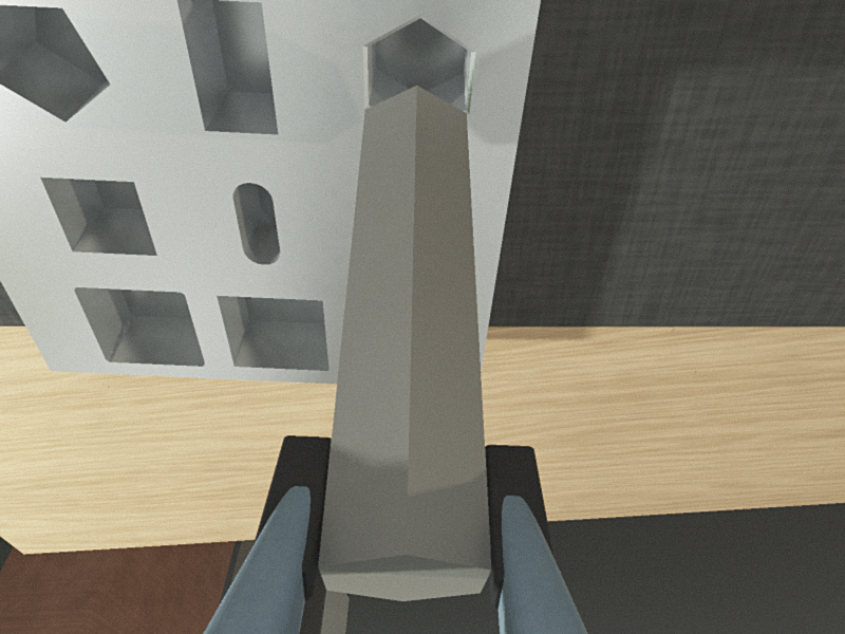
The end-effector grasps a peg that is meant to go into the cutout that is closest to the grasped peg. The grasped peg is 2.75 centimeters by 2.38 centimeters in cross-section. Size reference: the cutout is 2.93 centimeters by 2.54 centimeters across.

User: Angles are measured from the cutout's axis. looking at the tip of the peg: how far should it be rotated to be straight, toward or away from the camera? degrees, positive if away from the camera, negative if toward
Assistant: +10°
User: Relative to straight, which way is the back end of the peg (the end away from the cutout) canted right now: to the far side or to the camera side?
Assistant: Far side
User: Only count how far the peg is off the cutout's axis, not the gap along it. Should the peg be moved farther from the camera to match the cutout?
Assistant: No
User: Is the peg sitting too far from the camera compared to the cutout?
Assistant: Yes
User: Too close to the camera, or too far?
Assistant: Too far.
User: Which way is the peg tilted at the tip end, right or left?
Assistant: Left
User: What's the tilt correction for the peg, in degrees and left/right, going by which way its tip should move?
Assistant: 2° right
